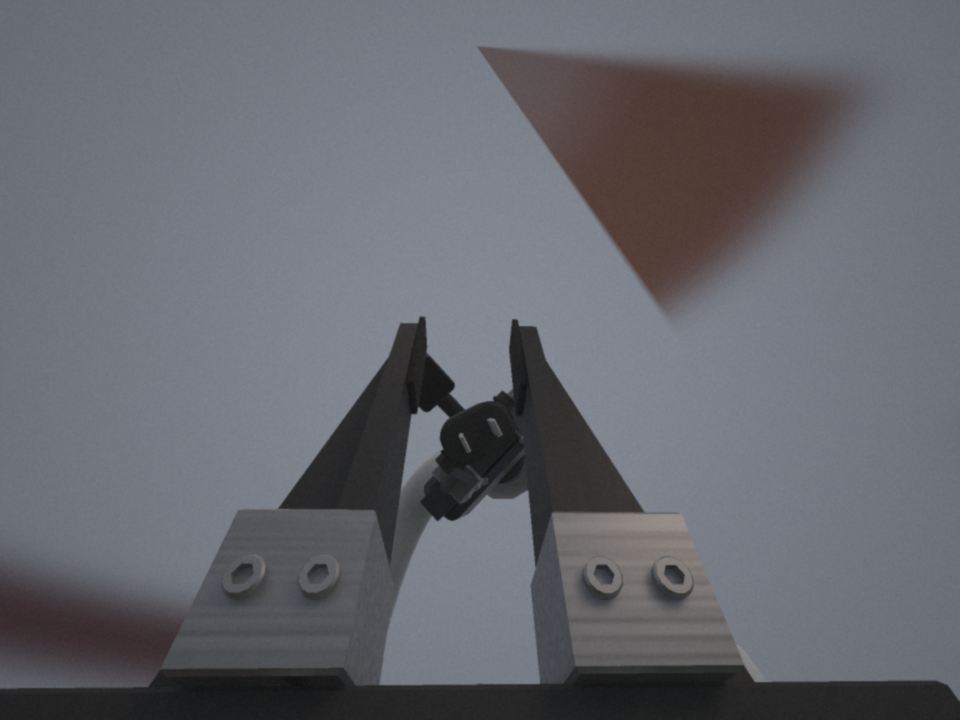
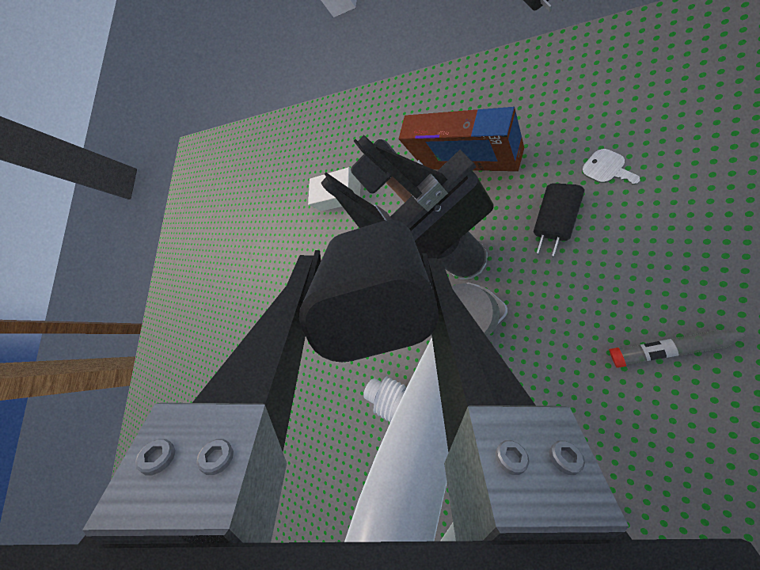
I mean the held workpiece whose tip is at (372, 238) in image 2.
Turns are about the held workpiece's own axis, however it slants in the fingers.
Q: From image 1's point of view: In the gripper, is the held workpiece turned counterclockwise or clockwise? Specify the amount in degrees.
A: 18.8° clockwise

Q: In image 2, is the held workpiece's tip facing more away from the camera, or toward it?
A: Away

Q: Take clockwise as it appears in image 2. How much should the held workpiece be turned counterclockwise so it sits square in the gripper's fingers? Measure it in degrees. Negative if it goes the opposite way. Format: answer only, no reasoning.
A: -18.8
